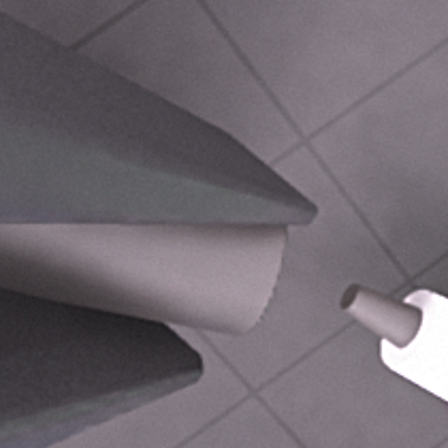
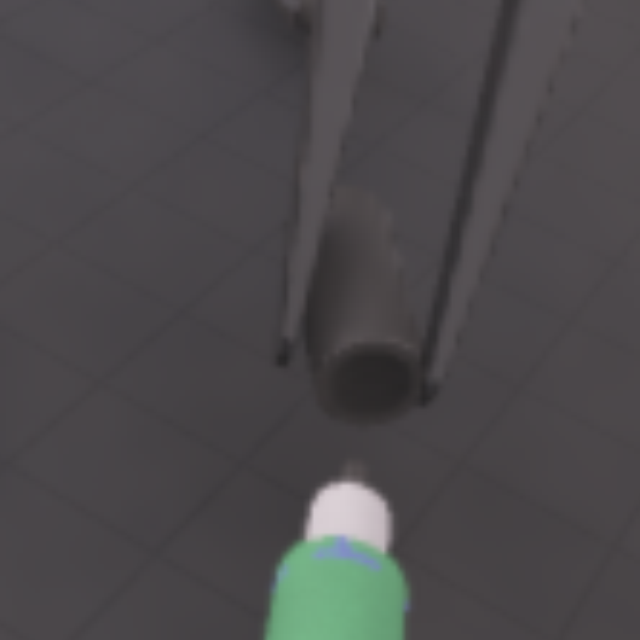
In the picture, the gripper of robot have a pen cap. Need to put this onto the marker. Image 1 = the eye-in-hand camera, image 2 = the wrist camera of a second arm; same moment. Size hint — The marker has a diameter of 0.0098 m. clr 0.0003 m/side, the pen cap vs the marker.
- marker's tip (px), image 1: [349, 296]
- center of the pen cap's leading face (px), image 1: [255, 261]
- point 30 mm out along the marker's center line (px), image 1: [83, 154]
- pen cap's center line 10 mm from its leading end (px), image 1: [151, 237]
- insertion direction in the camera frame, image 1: [0.74, 0.45, 0.50]
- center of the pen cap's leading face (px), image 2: [371, 383]
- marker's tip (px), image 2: [355, 472]
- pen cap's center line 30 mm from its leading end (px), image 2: [338, 234]
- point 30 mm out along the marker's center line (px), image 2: [373, 328]
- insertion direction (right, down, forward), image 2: [-0.18, 0.41, -0.89]
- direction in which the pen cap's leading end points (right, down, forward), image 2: [0.04, 0.50, -0.86]
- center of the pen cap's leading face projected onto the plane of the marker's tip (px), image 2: [363, 445]
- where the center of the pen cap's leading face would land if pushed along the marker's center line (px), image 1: [358, 315]

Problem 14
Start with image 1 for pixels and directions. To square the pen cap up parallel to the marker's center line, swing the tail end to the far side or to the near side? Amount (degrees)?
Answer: near side, 1 degree

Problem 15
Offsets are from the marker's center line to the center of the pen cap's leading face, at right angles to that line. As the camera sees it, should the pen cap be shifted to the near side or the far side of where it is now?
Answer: the far side

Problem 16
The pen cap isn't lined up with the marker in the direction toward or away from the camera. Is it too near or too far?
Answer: Too near

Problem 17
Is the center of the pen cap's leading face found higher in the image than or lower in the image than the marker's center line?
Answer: lower

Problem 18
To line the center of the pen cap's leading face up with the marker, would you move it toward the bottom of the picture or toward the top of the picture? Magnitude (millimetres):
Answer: up, 1.2 mm

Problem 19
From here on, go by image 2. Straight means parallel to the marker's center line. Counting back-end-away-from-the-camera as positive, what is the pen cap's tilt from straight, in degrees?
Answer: -5 degrees

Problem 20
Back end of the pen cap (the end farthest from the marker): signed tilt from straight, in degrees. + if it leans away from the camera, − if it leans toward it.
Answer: -5°

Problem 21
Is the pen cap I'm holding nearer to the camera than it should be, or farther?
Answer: It's nearer than it should be.
